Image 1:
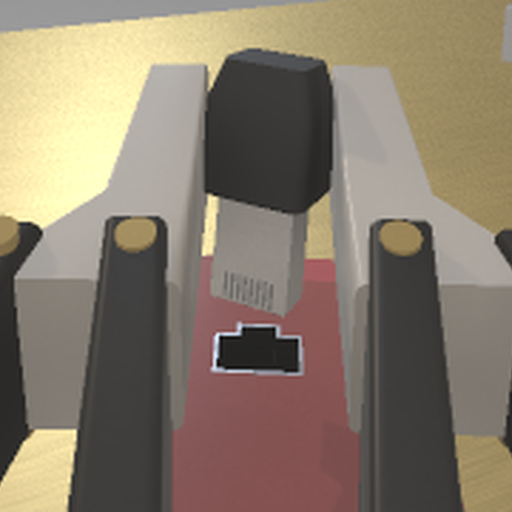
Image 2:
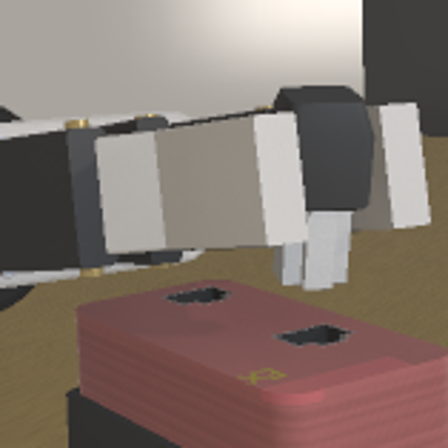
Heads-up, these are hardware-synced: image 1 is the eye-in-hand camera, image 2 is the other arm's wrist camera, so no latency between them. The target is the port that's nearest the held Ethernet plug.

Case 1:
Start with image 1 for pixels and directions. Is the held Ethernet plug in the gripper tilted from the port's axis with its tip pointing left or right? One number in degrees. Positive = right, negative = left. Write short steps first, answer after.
Tip at (255, 297)
30 mm back along its center line: (274, 86)
If it were straight, that would be at (266, 98)
The difference has a component of 7.4 px right
At about 7.03 px/mm, that's 7.4 / 7.03 = 1.1 mm
Its rear end leans asin(1.1 / 30) = 2° that way, so its tip points left
So: -2
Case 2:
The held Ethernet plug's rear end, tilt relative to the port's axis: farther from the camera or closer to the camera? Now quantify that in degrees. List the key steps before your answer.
If it were straight, the held Ethernet plug would be seen about 55° from end-on
It's seen about 65° from end-on
Its rear end leans 65 - 55 = 10° farther from the camera, so its tip points closer to the camera
So: 10° farther
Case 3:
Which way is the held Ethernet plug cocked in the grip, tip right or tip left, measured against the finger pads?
left
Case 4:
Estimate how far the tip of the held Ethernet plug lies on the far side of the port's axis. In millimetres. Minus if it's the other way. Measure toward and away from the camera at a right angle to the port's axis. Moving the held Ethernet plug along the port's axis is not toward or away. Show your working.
Image 1: tip at (255, 297), port at (258, 353)
Image 2: tip at (309, 277), port at (312, 334)
Let g be the gap along the axis, d the offset away from image 1's camera, and s the offset to the right in image 1
s ≈ -0.8 mm
In image 1 it looks 6.9 mm out along the axis: 0.79 g + 0.62 d = 6.9
In image 2 it looks 10.1 mm out along the axis: 0.96 g - 0.22 d - 0.18 s = 10.1
Solving: g = 10.0 mm, d = -1.6 mm
So: -1.6
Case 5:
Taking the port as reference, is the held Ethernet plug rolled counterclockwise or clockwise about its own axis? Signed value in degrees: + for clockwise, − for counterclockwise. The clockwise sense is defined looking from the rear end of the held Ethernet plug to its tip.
24
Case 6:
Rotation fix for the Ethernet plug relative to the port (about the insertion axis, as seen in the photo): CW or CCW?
CCW
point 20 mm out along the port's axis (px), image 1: (264, 226)
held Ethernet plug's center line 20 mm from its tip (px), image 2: (316, 171)
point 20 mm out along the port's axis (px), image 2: (309, 224)
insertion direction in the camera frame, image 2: [0.04, 0.99, 0.11]
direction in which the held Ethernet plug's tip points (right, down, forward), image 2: [-0.02, 0.96, 0.29]
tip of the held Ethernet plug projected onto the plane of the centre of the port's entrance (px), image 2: (310, 332)
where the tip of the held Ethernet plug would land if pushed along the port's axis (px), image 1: (252, 361)
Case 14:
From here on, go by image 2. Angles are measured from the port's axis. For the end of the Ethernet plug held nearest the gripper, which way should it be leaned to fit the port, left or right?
left
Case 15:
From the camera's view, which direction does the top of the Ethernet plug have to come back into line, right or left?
Left
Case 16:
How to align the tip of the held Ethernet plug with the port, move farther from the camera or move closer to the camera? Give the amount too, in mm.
1.7 mm closer
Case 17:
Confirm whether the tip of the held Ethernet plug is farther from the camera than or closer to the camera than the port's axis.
farther
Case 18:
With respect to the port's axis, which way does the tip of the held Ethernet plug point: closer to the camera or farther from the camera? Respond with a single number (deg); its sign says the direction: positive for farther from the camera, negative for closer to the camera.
10
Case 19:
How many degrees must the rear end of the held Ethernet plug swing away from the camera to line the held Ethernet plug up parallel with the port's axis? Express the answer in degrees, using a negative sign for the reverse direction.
10
